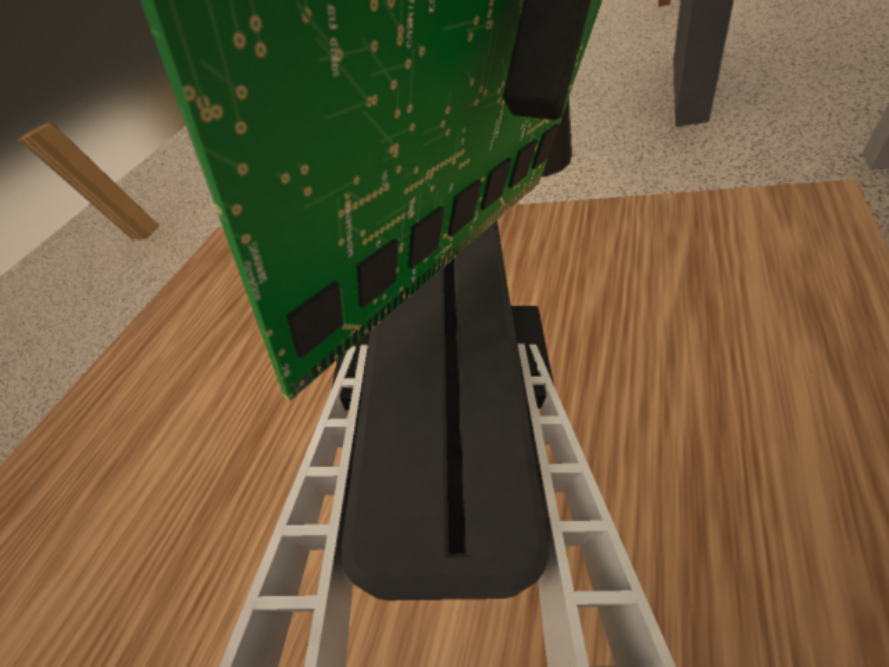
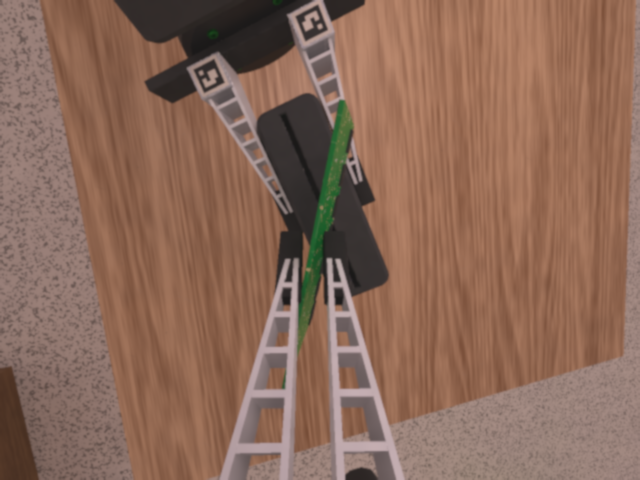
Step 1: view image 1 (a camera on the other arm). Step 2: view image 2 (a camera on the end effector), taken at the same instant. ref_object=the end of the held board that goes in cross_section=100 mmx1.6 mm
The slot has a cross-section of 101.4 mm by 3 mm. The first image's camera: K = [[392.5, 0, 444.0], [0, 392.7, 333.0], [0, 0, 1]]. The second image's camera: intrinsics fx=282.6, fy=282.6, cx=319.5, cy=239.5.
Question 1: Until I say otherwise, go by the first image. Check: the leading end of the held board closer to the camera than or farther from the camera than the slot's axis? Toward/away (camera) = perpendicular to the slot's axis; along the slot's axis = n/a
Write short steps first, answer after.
Leading end at (449, 258), slot at (450, 318)
Gap along the axis ≈ 8.9 mm
Pushed straight in, it lands at (449, 284)
Its miss has a component of 33.2 px farther from the camera
Scale that way ≈ 2.9 px/mm
Offset = 33.2 / 2.9 = 11.4 mm
Final answer: farther
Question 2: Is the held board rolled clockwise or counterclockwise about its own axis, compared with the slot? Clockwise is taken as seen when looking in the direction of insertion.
clockwise
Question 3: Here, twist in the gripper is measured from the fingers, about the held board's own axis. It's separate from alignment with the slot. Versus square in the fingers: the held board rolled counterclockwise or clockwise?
clockwise
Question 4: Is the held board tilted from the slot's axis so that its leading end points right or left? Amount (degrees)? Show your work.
Leading end at (449, 258)
30 mm back along its center line: (472, 134)
If it were straight, that would be at (450, 133)
The difference has a component of 22.1 px right
At about 5.4 px/mm, that's 22.1 / 5.4 = 4.1 mm
Its tail end leans asin(4.1 / 30) = 8° that way, so its leading end points left
Final answer: left, 8°
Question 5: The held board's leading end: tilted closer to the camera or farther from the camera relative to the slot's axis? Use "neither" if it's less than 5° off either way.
neither
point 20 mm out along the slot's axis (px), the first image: (451, 254)
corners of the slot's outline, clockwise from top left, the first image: (442, 201), (451, 201), (466, 543), (448, 543)
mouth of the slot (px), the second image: (321, 205)
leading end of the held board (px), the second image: (330, 227)
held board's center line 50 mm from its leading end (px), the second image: (312, 259)
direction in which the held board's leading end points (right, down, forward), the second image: [0.16, -0.27, 0.95]
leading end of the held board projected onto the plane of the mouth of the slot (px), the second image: (330, 224)
